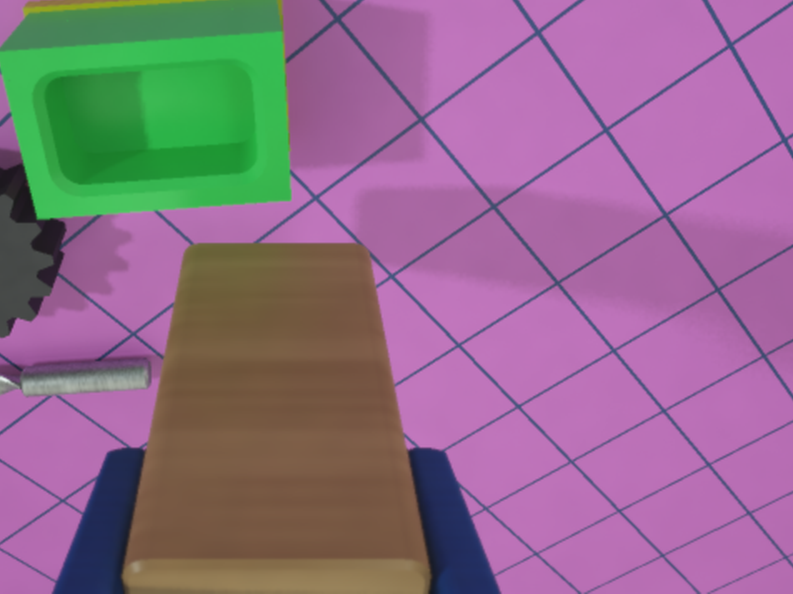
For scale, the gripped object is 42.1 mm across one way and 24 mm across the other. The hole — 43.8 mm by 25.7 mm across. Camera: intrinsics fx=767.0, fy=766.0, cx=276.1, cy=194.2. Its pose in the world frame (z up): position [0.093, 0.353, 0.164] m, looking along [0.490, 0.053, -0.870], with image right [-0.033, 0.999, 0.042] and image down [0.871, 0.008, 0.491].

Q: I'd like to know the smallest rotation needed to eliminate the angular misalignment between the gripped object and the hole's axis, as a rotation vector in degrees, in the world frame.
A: [-2, 0, 0]
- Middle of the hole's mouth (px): (152, 130)
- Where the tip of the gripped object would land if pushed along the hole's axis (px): (275, 268)
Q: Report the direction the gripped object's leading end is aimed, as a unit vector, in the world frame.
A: [0.00, 0.04, -1.00]
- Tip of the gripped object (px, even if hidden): (276, 284)
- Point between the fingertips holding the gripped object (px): (276, 455)
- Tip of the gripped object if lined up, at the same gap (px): (149, 143)
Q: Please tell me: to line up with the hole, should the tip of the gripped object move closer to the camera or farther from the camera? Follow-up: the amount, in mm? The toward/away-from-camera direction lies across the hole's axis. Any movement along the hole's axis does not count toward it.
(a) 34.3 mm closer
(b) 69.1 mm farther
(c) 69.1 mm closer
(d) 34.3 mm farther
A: a
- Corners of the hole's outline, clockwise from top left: (37, 81), (250, 66), (259, 176), (62, 190)
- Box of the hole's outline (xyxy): [37, 66, 259, 190]
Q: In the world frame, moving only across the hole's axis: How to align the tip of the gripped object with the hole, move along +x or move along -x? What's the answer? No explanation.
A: -x
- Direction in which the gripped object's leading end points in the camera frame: [0.00, -0.49, 0.87]
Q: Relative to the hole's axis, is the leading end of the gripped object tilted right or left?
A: Right
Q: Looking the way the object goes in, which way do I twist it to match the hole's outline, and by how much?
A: Counterclockwise, 3°
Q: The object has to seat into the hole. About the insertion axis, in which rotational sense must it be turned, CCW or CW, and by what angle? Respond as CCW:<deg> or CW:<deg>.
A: CCW:3
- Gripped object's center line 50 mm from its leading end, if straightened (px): (288, 454)
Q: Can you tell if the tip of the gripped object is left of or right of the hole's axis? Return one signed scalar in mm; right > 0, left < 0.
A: 29.0
